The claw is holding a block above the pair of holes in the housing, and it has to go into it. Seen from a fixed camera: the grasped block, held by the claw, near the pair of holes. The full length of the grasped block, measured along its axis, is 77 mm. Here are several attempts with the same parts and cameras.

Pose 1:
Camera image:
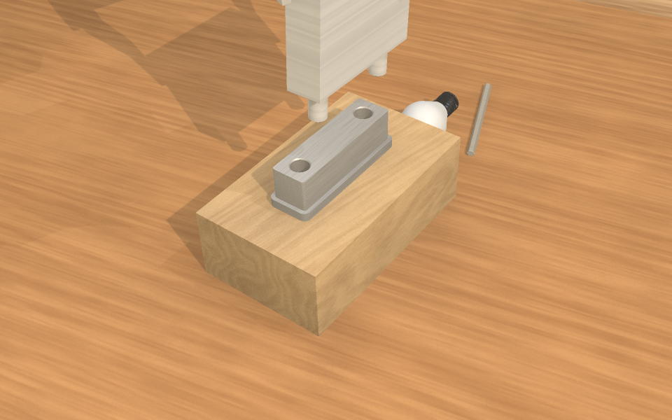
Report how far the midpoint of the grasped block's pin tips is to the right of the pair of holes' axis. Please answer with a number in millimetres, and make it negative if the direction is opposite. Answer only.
7.6

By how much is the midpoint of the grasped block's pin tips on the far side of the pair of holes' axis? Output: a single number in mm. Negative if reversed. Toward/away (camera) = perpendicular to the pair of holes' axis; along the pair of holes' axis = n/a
8.3
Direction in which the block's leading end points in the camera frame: [-0.02, 0.78, 0.63]

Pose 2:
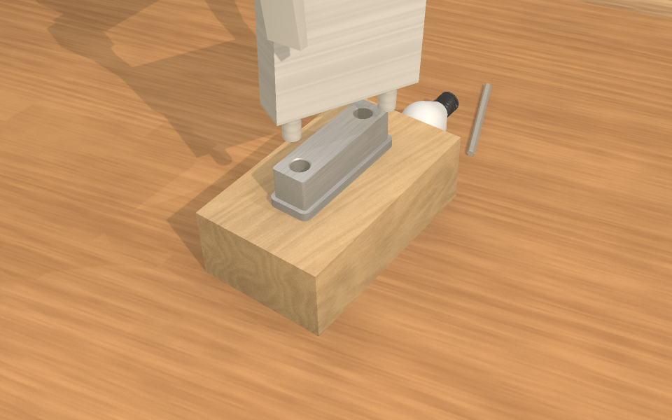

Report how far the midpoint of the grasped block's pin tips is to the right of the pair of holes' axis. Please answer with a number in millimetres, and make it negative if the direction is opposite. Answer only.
3.5

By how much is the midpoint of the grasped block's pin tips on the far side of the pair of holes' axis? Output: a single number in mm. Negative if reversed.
-2.7
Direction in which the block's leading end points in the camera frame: [-0.02, 0.72, 0.69]

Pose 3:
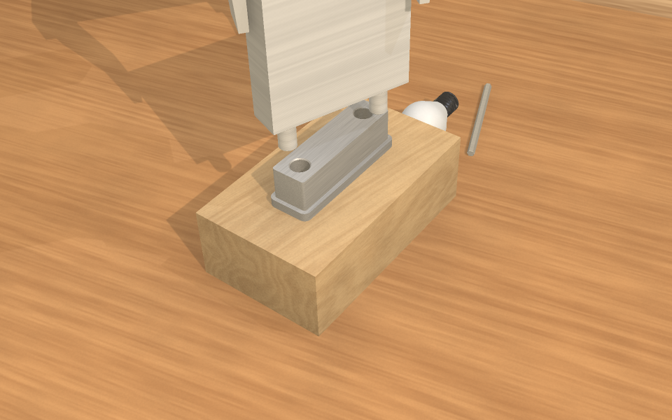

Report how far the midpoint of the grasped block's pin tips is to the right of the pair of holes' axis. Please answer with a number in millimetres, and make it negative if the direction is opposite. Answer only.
0.8

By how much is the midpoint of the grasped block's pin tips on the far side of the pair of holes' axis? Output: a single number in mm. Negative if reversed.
-3.0
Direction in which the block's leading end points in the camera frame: [0.02, 0.74, 0.67]

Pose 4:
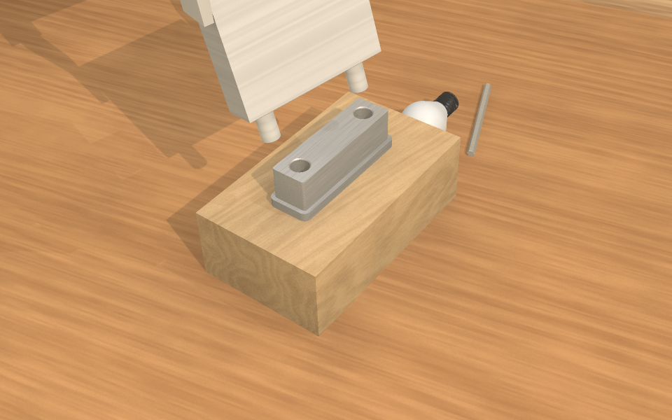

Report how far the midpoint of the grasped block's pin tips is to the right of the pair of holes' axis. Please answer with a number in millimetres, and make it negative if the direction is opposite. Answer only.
-6.5

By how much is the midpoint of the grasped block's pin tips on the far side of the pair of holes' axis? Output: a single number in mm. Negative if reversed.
-8.3
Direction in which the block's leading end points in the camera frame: [0.24, 0.81, 0.54]

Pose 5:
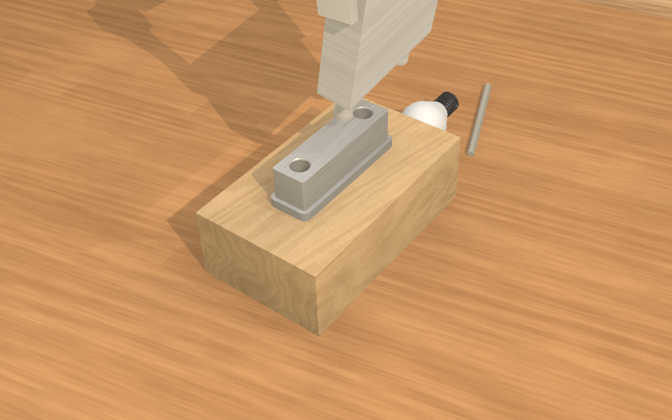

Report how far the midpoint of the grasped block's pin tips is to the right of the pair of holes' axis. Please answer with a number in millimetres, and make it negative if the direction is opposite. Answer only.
17.8

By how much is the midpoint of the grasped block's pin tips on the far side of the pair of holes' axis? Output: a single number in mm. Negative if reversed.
20.1
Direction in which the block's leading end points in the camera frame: [-0.10, 0.63, 0.77]

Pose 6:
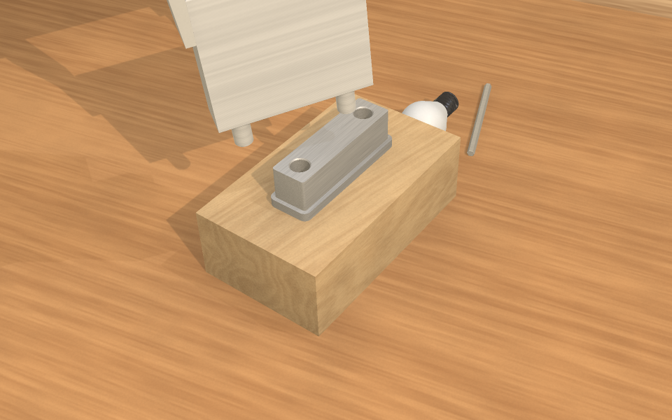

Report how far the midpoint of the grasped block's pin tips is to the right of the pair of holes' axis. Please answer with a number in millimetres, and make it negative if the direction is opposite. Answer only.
-15.5

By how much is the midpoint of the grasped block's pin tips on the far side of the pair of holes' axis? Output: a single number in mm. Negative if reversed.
-7.9
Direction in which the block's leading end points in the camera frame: [0.10, 0.69, 0.72]
